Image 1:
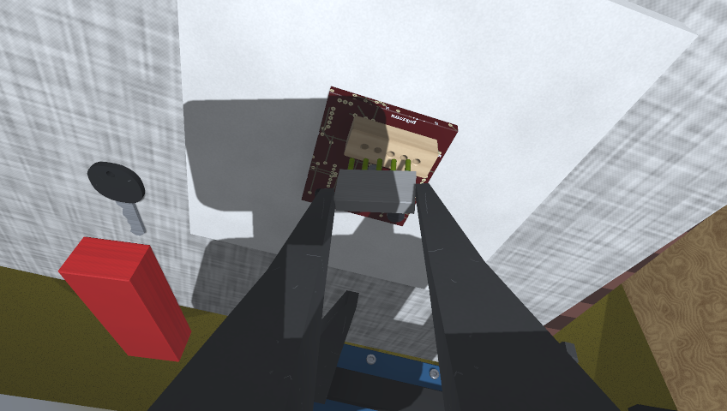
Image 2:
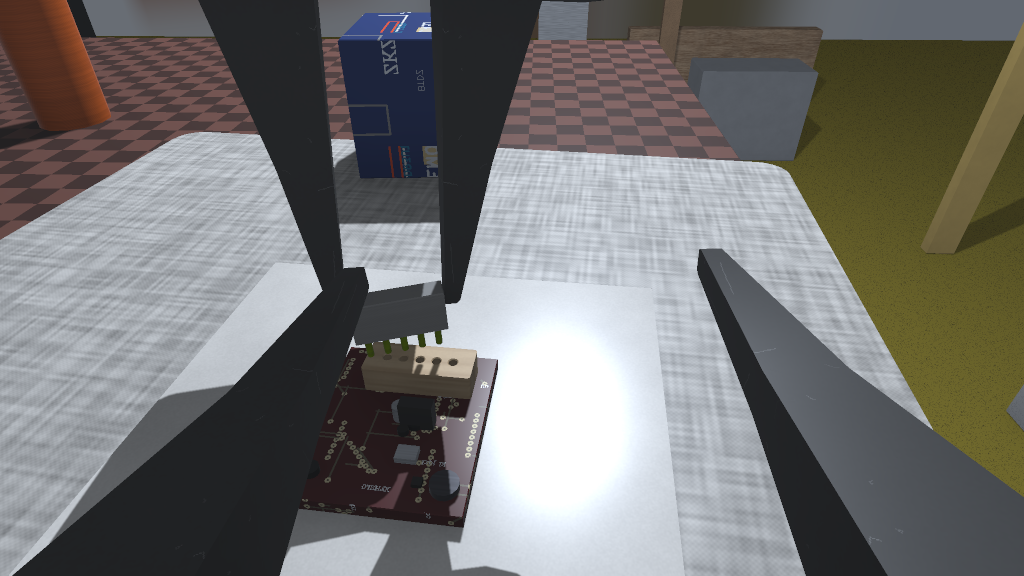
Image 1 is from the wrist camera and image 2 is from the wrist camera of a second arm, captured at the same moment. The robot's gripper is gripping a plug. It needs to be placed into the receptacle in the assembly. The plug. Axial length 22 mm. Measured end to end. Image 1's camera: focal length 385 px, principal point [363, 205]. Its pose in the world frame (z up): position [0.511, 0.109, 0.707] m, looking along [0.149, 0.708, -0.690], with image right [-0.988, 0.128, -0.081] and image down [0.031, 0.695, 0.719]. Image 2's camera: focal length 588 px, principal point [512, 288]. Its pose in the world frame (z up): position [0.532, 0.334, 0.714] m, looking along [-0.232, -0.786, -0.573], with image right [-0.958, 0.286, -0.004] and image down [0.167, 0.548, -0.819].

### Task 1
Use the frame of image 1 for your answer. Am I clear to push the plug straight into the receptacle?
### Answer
Not yet. Tilt the plug's back end 5.8 degrees toward the viewer, pivoting on its leading end. Turn it 20.8 degrees clockwise, as seen from its back end. Shift the plug 0.38 cm to the right and 0.06 cm away from the viewer. Then slide it straight in.

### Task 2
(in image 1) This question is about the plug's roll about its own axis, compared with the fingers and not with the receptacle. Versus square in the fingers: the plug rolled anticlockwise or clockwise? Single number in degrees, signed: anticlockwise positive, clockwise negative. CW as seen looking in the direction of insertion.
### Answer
0.2
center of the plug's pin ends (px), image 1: [379, 160]
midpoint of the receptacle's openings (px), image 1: [390, 154]
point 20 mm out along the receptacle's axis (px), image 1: [388, 192]
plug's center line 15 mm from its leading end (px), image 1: [376, 191]
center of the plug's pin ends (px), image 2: [405, 348]
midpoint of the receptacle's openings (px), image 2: [420, 359]
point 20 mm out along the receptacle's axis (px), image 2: [413, 306]
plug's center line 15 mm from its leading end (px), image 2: [398, 311]
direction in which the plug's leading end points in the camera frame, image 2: [0.02, 0.75, 0.66]
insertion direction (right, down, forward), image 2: [0.00, 0.82, 0.57]
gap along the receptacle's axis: 0.44 cm
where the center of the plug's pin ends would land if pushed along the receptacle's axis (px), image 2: [407, 359]
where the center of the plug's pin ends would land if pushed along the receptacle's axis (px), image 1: [380, 152]

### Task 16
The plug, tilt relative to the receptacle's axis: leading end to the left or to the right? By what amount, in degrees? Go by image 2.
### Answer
2.3 degrees right

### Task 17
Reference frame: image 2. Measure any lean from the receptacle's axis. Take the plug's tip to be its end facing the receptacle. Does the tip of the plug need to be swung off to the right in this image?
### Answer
No.
